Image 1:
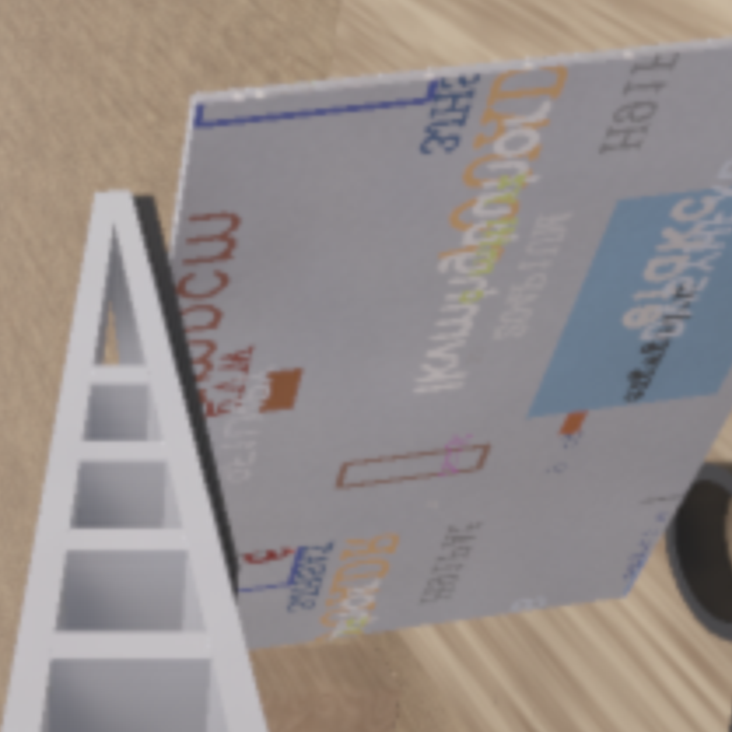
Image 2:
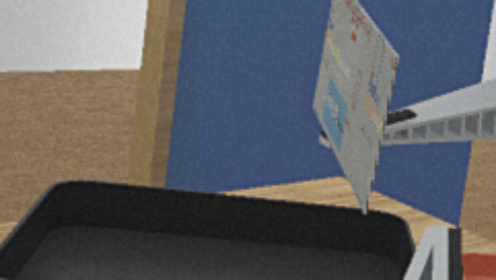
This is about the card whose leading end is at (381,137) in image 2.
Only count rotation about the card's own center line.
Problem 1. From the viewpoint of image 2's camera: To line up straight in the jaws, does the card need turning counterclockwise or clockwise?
Counterclockwise
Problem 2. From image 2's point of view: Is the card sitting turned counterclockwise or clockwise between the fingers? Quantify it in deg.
8 degrees clockwise
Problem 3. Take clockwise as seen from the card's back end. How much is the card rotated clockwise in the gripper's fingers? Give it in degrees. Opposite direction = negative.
-8
